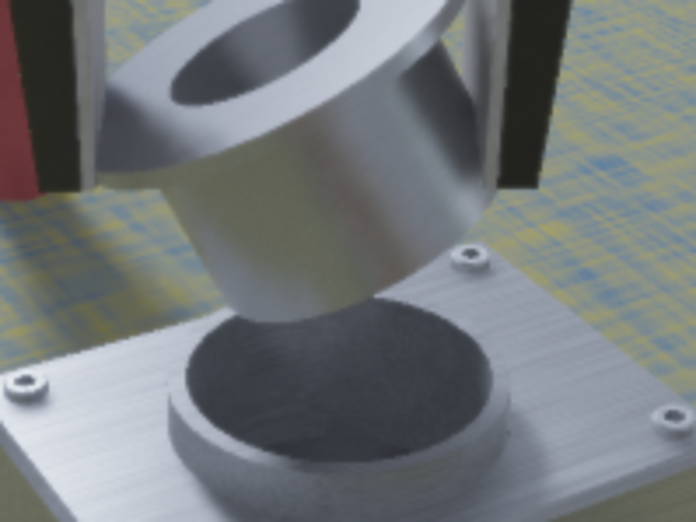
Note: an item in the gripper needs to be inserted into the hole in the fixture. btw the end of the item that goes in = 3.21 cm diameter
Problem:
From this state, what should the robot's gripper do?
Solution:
Tilt the item's back end 27° right, pivoting on its bottom. Move the item 1.9 mm left and 4.0 mm to the near side. Then push it straight in.
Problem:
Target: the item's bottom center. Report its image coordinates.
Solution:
x=361, y=225
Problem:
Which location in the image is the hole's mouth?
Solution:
x=339, y=373
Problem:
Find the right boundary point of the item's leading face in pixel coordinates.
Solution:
x=502, y=165
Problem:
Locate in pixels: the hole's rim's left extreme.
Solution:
x=185, y=369
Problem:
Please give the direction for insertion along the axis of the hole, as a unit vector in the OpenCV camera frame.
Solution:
[-0.04, 0.89, 0.46]
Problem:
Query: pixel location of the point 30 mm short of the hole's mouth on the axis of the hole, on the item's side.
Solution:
x=345, y=116
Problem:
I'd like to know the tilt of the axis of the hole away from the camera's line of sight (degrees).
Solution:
57°
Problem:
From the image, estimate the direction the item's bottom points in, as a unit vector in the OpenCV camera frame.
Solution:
[0.42, 0.81, 0.41]
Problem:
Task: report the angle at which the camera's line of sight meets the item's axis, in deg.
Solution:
66°
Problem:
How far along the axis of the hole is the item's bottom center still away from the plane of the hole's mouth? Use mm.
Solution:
15.5 mm
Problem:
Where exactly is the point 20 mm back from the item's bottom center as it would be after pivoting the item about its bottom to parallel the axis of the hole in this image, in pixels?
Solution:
x=366, y=48
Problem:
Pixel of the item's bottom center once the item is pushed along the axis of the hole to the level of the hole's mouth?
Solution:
x=357, y=353
